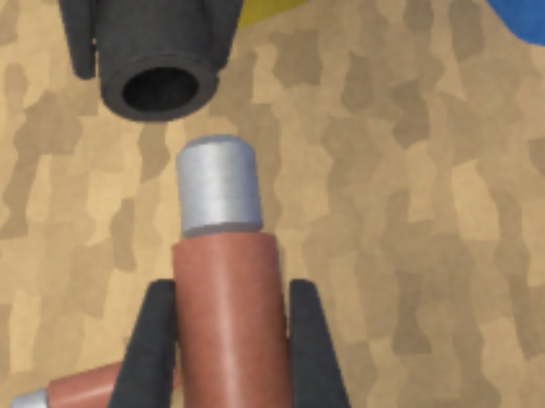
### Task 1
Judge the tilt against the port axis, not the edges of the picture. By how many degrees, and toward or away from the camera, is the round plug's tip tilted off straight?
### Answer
16 degrees, toward the camera.
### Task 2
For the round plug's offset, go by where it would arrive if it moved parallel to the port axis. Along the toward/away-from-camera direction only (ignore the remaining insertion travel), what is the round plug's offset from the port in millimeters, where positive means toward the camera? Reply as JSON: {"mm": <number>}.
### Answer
{"mm": 1.5}
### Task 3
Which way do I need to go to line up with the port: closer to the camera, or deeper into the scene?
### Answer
Deeper into the scene.
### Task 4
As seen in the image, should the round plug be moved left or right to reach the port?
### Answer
Left
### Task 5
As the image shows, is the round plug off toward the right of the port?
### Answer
Yes
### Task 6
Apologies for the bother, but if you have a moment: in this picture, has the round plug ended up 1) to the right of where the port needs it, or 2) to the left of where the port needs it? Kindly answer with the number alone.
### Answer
1
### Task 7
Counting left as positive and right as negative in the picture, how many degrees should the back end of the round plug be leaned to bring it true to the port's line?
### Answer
-4°
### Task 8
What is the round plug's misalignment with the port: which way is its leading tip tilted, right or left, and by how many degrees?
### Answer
Right, 4 degrees
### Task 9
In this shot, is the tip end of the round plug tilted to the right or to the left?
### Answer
It's tilted to the right.
